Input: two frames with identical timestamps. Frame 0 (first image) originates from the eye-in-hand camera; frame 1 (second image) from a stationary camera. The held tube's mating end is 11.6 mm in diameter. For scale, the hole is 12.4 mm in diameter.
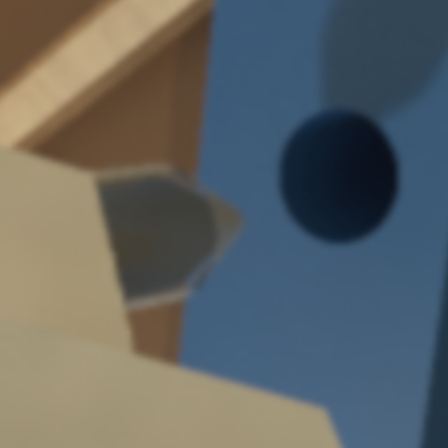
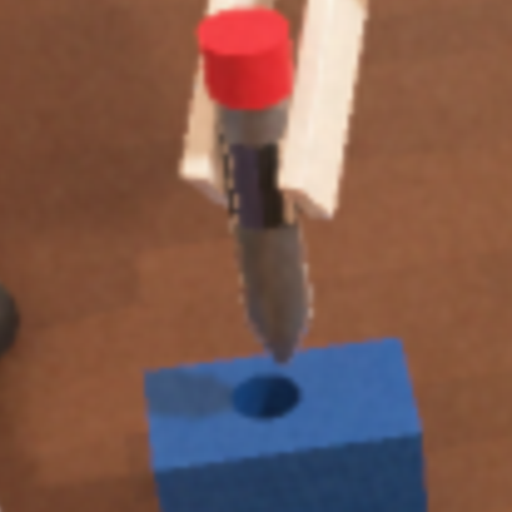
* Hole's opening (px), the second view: [266, 396]
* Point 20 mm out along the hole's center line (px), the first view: [210, 194]
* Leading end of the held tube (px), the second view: [284, 362]
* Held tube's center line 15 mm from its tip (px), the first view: [125, 238]
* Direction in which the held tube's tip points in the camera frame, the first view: [0.70, -0.15, 0.70]

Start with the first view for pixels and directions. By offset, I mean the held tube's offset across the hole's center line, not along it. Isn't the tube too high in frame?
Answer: No

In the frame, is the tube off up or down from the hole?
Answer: down
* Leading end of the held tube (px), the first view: [230, 221]
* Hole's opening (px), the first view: [337, 176]
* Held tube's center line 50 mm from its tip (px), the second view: [254, 125]
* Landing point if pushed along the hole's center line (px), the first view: [295, 211]
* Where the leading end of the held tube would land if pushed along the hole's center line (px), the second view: [290, 408]

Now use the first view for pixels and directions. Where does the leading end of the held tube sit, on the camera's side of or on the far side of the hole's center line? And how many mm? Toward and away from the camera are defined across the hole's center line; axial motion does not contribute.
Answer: Far side, 5 mm
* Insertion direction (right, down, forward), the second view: [-0.03, 0.73, 0.68]
